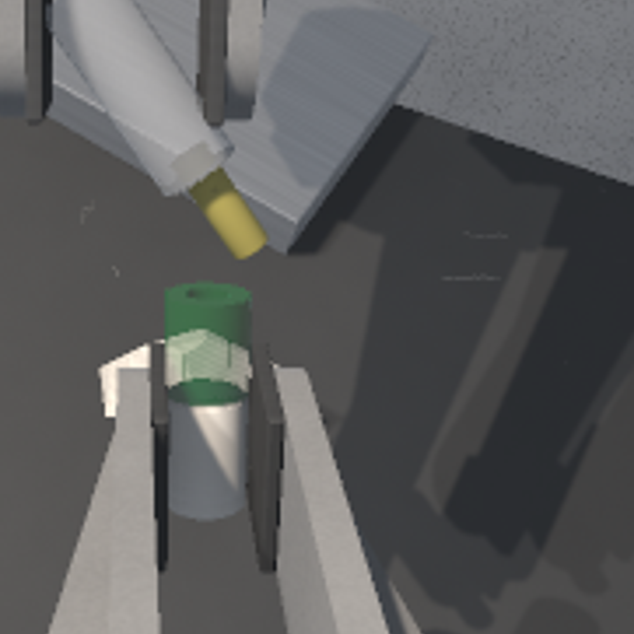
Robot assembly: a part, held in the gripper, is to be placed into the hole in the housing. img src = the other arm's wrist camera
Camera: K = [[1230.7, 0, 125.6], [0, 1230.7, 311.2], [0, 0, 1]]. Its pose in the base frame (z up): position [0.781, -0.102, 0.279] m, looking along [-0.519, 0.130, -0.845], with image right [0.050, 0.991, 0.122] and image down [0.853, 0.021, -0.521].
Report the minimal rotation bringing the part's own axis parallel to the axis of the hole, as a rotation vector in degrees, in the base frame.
[-26, 4, -23]

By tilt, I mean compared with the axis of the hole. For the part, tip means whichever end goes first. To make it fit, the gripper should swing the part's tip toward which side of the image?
Left

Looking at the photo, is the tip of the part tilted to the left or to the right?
To the right.

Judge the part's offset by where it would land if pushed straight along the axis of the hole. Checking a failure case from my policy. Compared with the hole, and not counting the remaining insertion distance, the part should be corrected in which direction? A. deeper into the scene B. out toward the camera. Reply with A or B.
B

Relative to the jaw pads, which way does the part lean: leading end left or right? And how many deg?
Right, 36°

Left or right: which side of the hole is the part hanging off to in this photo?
right

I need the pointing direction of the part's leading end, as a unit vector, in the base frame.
[0.58, 0.61, -0.53]
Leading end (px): [252, 248]
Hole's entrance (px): [208, 293]
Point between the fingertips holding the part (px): [124, 116]
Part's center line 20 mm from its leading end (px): [173, 133]
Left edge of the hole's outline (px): [185, 293]
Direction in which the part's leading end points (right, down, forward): [0.57, 0.79, 0.23]
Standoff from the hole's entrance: 0.0053 m
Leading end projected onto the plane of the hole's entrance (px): [251, 284]
